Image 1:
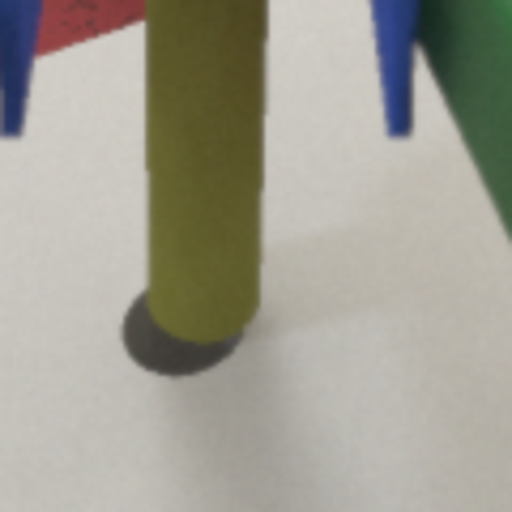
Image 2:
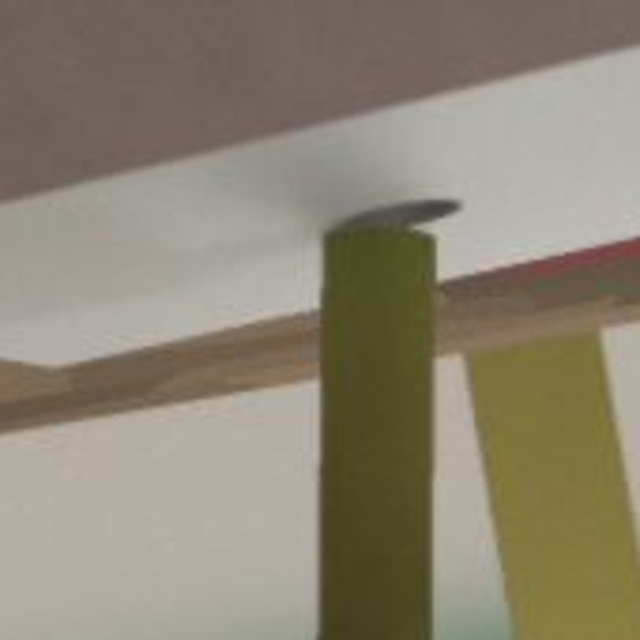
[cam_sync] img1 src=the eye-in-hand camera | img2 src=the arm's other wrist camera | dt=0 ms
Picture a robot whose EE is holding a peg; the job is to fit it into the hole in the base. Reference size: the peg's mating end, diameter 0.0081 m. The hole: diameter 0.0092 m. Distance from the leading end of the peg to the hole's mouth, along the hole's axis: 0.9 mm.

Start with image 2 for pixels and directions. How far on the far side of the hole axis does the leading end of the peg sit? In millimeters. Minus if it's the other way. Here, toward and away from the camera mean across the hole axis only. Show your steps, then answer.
Image 2: tip at [378, 237], hole at [397, 217]
Image 1: tip at [203, 296], hole at [185, 322]
Let g be the gap along the axis, d the offset away from image 2's camera, and s the offset to the right in image 2
s ≈ -1.5 mm
In image 2 it looks 1.1 mm out along the axis: 0.98 g + 0.19 d = 1.1
In image 1 it looks 1.3 mm out along the axis: 0.66 g + 0.74 d + 0.14 s = 1.3
Solving: g = 0.9 mm, d = 1.3 mm
Answer: +1.3
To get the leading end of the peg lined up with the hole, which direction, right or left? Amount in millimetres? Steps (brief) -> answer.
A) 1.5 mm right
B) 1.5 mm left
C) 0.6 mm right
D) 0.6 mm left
Tip at [378, 237], hole at [397, 217]
Gap along the axis ≈ 0.9 mm
Pushed straight in, it lands at [376, 224]
Its miss has a component of 21.9 px left
Scale that way ≈ 14.25 px/mm
Offset = 21.9 / 14.25 = 1.5 mm
Answer: A
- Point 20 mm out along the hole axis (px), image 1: [130, 125]
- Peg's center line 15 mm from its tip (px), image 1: [205, 147]
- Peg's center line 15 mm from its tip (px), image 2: [376, 449]
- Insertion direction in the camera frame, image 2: [-0.18, -0.98, 0.01]
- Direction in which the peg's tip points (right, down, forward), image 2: [0.01, -1.00, 0.01]
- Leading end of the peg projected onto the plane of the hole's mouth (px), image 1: [206, 305]
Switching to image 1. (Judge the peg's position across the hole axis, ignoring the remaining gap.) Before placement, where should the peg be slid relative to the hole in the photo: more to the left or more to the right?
It should be slid more to the left.
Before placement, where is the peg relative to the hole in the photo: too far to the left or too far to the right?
It's too far to the right.
